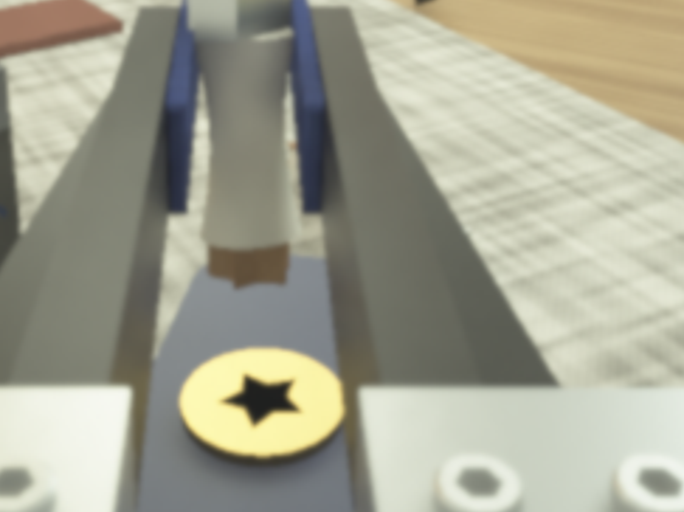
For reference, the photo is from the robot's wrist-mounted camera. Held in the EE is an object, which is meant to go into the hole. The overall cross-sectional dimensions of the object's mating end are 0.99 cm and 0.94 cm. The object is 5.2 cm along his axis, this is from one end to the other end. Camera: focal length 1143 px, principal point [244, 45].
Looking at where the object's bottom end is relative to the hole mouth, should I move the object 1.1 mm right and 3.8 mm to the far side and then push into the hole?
No. Swing the object's top 14° to the near side, pivoting on its lower end. Twist it 12° counterclockwise, as seen from its top. Then make that move, and slide it straight in.
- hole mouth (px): [262, 398]
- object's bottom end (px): [252, 277]
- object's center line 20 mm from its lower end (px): [246, 105]
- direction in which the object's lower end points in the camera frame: [0.03, 0.99, 0.11]
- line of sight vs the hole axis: 52°
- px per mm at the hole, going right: 8.1
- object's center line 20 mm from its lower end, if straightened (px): [250, 117]
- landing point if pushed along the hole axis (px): [254, 418]
